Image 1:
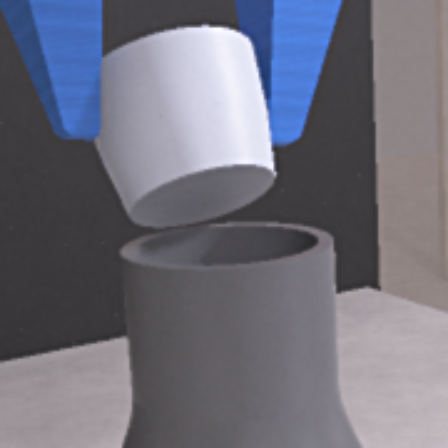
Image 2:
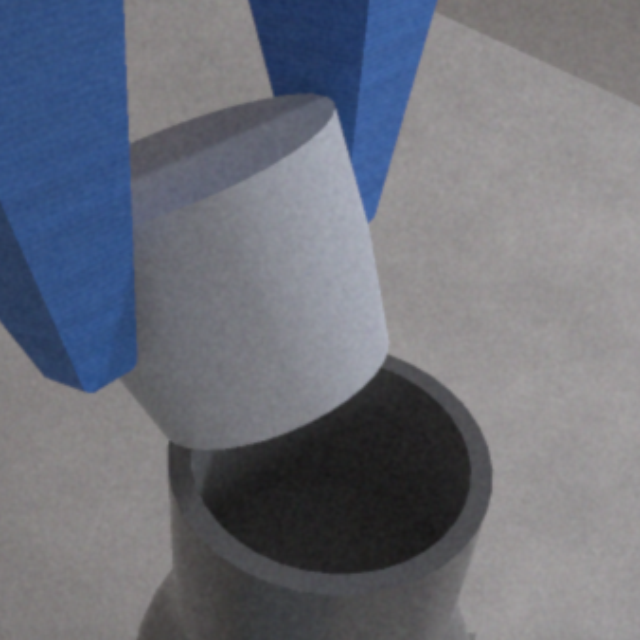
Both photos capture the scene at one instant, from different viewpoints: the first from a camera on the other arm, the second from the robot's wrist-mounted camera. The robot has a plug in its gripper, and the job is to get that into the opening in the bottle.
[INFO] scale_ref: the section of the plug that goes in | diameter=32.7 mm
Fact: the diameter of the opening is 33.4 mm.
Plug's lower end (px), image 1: [202, 197]
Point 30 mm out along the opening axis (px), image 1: [217, 78]
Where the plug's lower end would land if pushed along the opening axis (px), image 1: [205, 236]
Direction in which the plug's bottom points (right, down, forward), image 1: [0.28, 0.92, -0.26]
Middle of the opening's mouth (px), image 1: [227, 244]
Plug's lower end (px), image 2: [274, 377]
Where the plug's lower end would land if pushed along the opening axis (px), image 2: [271, 420]
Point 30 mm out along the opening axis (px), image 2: [360, 263]
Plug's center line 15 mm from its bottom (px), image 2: [220, 260]

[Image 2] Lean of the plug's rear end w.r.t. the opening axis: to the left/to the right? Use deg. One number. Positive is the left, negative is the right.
26
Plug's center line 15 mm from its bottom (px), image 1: [181, 125]
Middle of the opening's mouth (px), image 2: [334, 457]

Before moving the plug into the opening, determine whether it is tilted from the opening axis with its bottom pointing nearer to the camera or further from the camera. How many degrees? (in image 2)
19° nearer

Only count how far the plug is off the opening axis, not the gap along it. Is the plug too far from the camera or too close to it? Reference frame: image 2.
Too far from the camera, by 4.8 mm.

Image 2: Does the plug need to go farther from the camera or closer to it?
Closer to the camera, by 4.8 mm.

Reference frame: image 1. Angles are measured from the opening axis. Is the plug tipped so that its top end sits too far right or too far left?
left

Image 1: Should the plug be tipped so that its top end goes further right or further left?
right
